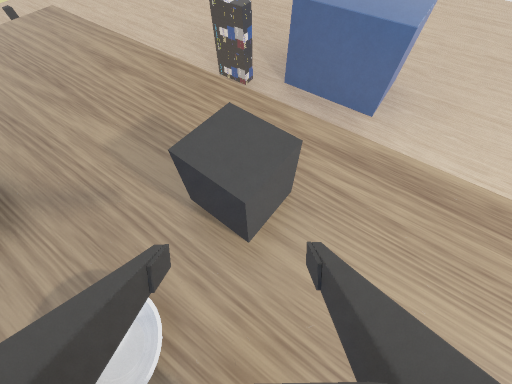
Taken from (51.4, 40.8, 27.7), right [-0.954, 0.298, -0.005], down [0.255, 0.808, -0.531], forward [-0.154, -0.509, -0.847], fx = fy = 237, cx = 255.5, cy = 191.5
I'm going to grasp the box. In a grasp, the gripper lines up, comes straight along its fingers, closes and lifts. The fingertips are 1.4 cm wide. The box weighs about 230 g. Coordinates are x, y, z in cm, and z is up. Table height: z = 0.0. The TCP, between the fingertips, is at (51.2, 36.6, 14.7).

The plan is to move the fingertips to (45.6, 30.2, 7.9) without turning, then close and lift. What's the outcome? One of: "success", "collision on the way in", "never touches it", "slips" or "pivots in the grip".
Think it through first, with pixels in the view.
Open fingertips: (241, 198) and (319, 196)
Their height above the table: 7.9 cm
Way in: a finger hits the box at (239, 199).
Answer: collision on the way in
